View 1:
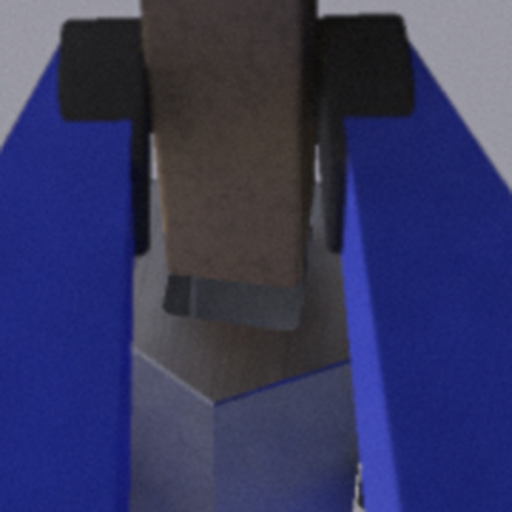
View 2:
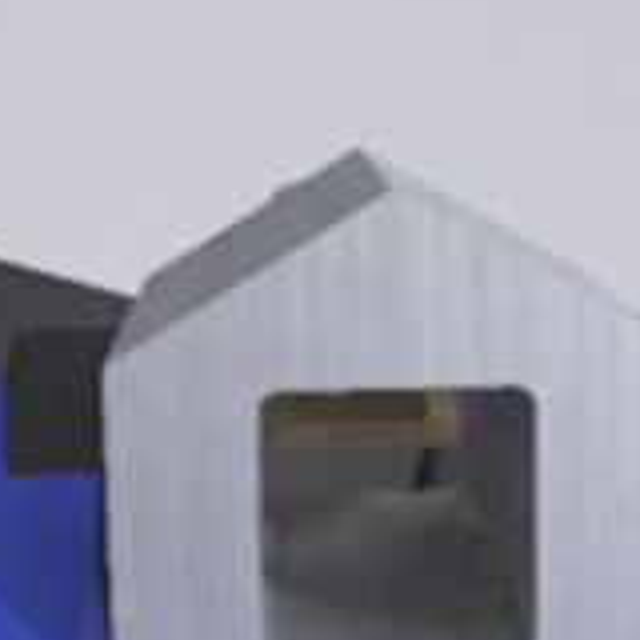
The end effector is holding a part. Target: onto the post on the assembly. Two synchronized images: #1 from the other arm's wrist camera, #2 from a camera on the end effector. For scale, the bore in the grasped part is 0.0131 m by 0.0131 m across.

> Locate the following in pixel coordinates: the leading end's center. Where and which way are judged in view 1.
[239, 267]
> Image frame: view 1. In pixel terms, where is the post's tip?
[242, 237]
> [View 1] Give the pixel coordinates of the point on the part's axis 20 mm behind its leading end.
[238, 379]
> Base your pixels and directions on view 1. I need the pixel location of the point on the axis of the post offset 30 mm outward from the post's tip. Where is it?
[248, 392]
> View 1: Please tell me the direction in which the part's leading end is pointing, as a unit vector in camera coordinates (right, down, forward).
[-0.03, -0.66, -0.75]
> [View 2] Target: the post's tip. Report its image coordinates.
[360, 355]
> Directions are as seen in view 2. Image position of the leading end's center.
[361, 392]
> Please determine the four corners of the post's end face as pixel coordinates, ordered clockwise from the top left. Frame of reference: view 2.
[277, 276], [440, 272], [442, 433], [281, 437]
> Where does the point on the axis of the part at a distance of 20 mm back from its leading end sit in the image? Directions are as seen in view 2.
[376, 447]
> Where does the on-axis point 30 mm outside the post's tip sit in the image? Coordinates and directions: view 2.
[371, 406]
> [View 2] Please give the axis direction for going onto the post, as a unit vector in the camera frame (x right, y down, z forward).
[0.06, -0.15, 0.99]
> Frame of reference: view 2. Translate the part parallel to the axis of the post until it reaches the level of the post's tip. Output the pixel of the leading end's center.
[360, 389]
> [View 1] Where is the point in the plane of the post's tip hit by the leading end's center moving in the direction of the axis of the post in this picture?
[238, 257]
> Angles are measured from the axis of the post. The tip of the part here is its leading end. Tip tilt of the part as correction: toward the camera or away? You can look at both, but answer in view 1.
As correction, the tip should be tilted 3° toward the camera.
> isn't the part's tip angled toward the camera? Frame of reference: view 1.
no
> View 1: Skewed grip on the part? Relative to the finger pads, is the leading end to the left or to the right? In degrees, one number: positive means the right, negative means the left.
1
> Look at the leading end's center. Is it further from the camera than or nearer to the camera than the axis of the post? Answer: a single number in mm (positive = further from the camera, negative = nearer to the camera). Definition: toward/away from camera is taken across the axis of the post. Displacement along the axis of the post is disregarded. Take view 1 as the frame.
-2
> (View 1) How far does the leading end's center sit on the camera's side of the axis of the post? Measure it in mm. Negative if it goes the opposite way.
2
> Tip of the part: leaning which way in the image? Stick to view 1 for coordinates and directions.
Right
